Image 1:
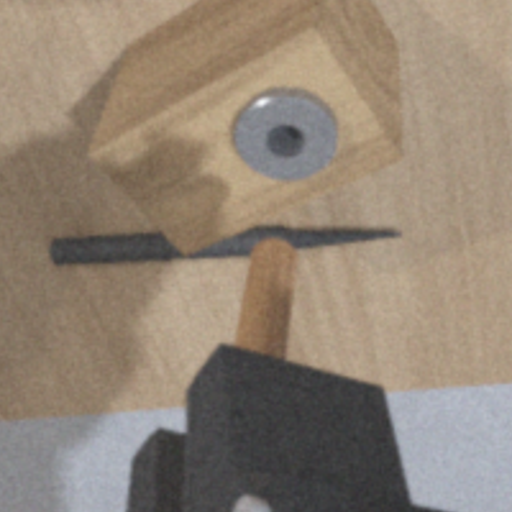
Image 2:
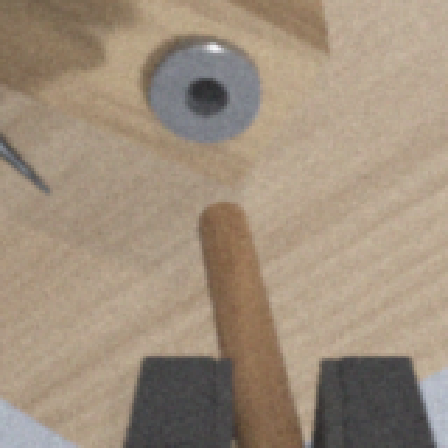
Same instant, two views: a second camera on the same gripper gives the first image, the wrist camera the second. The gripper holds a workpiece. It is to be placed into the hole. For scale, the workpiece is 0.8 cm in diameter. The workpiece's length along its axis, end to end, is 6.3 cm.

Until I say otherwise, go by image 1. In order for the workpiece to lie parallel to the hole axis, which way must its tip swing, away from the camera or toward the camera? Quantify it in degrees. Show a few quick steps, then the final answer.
If it were straight, the workpiece would be seen about 44° from end-on
It's seen about 35° from end-on
Its back end leans 44 - 35 = 9° toward the camera, so its tip points away from the camera
Answer: Toward, 9°
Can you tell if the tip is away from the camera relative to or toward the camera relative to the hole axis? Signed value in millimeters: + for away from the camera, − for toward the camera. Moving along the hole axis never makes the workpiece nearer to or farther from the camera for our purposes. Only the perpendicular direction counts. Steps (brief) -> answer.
Image 1: tip at [274, 258], hole at [285, 141]
Image 2: tip at [222, 223], hole at [205, 97]
Let g be the gap along the axis, d the offset away from image 1's camera, and s the offset to the right in image 1
s ≈ 0.6 mm
In image 1 it looks 19.7 mm out along the axis: 0.59 g + 0.81 d = 19.7
In image 2 it looks 3.4 mm across the axis (right is positive): -0.9 d + 0.43 s = 3.4
Solving: g = 38.2 mm, d = -3.5 mm
Answer: -3.5
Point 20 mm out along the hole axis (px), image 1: [277, 204]
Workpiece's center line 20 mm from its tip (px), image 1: [262, 333]
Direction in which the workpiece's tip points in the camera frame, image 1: [0.14, -0.59, 0.79]
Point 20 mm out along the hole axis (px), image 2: [203, 159]
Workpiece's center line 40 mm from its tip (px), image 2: [262, 408]
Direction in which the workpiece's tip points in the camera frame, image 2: [-0.13, -0.59, 0.80]
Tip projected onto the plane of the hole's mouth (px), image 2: [224, 93]
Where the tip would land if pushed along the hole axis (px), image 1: [289, 127]
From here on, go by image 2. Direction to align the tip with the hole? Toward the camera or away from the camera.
Away
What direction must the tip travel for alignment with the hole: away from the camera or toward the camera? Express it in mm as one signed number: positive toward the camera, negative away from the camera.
-1.0
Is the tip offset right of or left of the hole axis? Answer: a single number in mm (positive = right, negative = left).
3.5
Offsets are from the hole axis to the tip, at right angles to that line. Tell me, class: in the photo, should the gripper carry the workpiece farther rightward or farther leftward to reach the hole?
It should carry it farther leftward.
